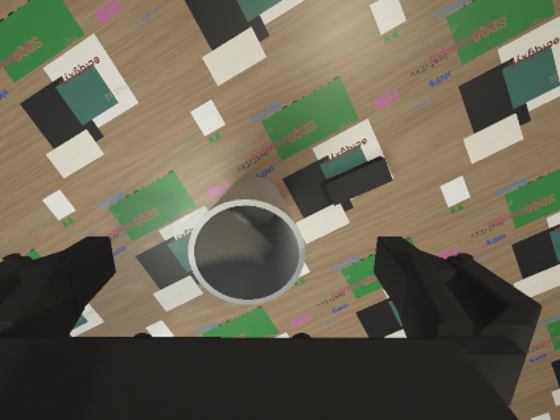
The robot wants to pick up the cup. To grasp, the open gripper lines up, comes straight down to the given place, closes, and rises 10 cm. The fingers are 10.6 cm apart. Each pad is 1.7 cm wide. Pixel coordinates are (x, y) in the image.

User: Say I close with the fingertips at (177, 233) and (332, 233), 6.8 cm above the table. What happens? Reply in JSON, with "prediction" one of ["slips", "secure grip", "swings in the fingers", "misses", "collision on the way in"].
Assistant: {"prediction": "secure grip"}
